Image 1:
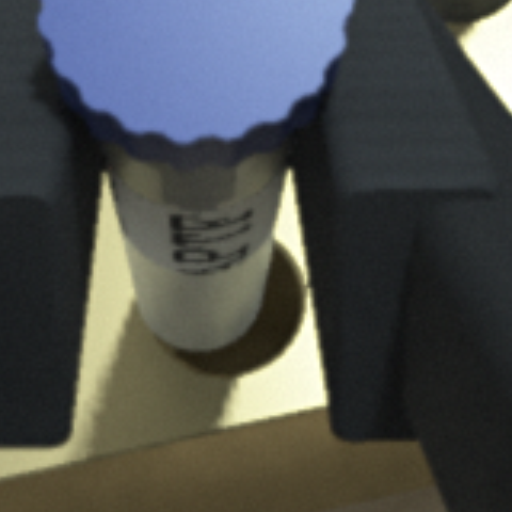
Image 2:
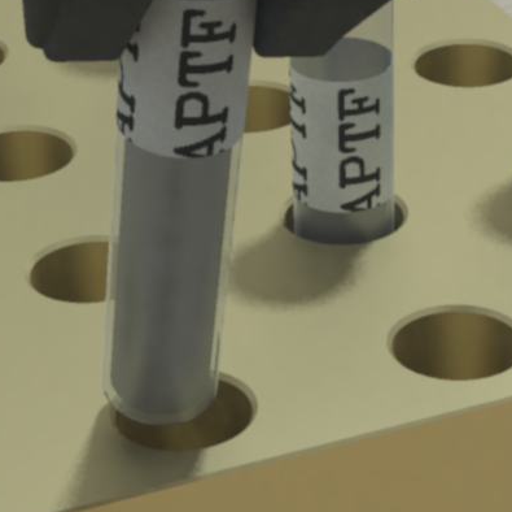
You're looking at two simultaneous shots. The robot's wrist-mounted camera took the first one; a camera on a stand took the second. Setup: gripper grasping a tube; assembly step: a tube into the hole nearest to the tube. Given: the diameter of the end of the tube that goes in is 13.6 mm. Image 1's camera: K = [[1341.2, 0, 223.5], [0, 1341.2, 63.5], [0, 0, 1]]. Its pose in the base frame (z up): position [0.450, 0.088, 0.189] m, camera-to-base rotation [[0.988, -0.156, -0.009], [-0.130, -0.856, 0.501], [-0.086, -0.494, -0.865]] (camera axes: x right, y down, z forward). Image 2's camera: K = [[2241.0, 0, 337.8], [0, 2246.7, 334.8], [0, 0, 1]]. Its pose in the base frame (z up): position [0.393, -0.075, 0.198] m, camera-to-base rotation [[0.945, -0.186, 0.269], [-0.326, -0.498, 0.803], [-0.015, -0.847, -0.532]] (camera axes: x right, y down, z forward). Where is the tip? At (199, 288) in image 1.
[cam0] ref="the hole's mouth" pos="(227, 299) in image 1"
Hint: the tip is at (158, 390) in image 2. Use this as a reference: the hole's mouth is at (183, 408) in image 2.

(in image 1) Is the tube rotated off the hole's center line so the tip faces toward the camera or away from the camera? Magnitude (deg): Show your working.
If it were straight, the tube would be seen about 21° from end-on
It's seen about 12° from end-on
Its tail end leans 21 - 12 = 9° toward the camera, so its tip points away from the camera
Answer: 9° away

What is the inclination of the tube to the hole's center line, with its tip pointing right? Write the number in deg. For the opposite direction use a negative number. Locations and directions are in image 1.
-3

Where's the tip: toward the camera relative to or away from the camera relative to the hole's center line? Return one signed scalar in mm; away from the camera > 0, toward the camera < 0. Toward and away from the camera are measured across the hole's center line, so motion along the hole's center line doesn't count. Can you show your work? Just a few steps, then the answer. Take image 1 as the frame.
Image 1: tip at (199, 288), hole at (227, 299)
Image 2: tip at (158, 390), hole at (183, 408)
Let g be the gap along the axis, d the offset away from image 1's camera, and s the offset to the right in image 1
s ≈ -2.6 mm
In image 1 it looks 1.8 mm out along the axis: 0.35 g + 0.94 d + 0.02 s = 1.8
In image 2 it looks 2.3 mm out along the axis: 0.83 g + 0.52 d + 0.2 s = 2.3
Solving: g = 2.8 mm, d = 0.9 mm
Answer: 0.9

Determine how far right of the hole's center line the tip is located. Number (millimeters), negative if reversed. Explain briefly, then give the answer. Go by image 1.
Tip at (199, 288), hole at (227, 299)
Gap along the axis ≈ 2.8 mm
Pushed straight in, it lands at (201, 297)
Its miss has a component of 23.8 px left
Scale that way ≈ 9.21 px/mm
Offset = 23.8 / 9.21 = 2.6 mm
Answer: -2.6
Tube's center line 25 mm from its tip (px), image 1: (198, 230)
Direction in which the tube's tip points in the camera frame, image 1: [-0.01, 0.36, 0.93]
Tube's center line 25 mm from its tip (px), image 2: (172, 218)
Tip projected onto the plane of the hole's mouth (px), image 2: (160, 410)
